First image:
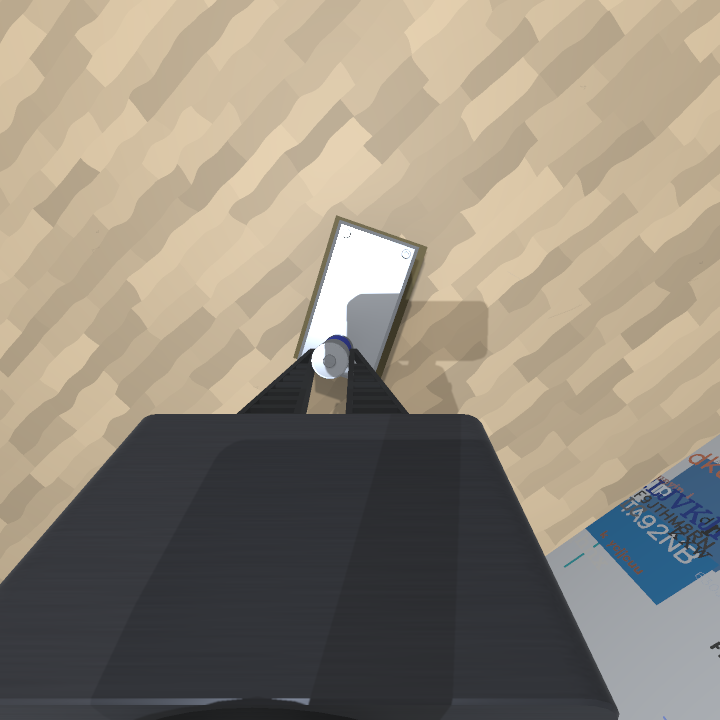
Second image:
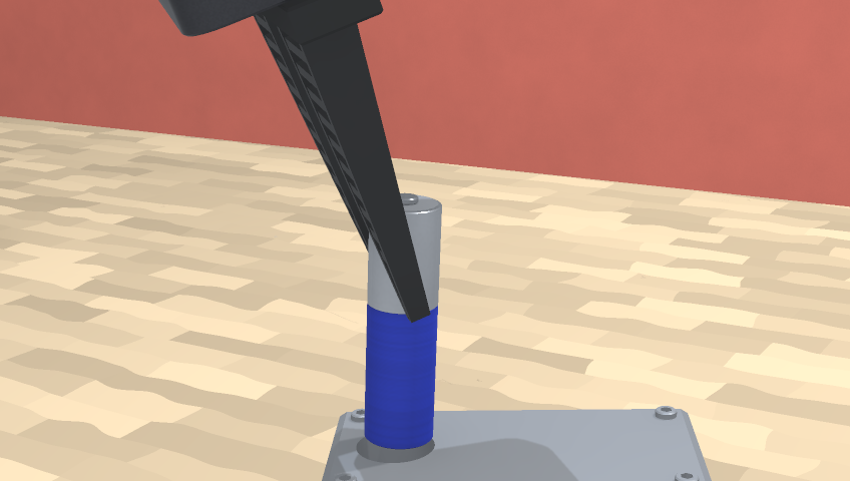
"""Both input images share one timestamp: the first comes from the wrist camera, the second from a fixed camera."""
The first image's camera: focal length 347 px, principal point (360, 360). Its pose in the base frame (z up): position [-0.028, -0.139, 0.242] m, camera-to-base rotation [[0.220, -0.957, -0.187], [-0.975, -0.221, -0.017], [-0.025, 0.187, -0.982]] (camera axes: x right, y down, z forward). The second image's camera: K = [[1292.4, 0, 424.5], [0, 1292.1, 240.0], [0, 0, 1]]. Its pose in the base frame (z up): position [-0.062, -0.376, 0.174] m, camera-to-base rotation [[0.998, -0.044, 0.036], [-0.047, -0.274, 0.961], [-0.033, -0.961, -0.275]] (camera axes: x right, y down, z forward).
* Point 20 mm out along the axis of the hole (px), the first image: (334, 356)

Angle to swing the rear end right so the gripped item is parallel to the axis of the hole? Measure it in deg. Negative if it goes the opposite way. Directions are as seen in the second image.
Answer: -3.8

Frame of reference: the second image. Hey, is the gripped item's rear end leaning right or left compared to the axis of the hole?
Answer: Right
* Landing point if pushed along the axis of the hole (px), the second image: (398, 445)
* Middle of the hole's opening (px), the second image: (395, 445)
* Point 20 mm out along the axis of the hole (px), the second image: (391, 355)
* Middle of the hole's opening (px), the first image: (338, 349)
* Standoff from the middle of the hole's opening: 2.2 mm
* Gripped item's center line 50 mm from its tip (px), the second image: (405, 202)
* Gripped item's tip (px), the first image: (337, 348)
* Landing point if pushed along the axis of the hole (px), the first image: (338, 348)
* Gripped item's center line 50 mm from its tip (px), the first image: (329, 360)
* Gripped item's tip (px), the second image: (398, 435)
